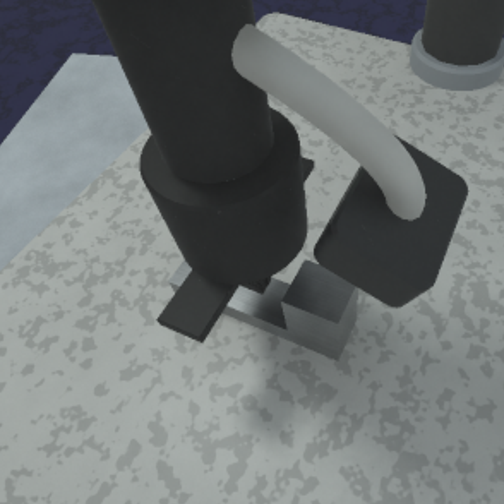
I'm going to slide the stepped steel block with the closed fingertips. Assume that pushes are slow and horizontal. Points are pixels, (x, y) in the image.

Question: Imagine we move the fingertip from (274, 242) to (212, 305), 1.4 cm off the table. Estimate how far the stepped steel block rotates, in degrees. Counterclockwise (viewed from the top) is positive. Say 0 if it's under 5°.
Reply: 33
